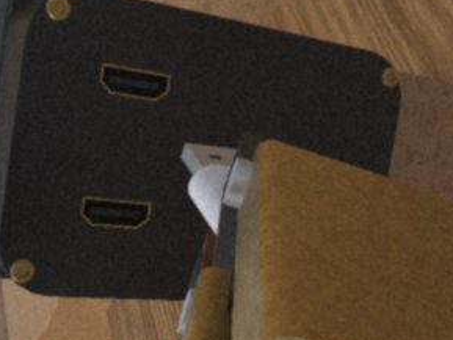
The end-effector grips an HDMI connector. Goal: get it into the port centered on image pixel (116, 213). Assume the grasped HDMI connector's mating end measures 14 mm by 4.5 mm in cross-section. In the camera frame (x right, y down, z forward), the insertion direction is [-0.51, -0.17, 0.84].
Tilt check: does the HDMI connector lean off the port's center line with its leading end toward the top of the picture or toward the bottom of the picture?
Up
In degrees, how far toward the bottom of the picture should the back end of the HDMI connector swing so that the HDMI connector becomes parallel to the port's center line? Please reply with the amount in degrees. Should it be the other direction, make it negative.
-20.9
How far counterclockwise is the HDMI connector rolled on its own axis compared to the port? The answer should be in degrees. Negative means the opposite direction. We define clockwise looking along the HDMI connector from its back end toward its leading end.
0.5
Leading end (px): (218, 158)
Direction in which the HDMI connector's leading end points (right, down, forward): [-0.42, -0.52, 0.74]
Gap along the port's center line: 0.044 m
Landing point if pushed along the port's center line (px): (126, 132)
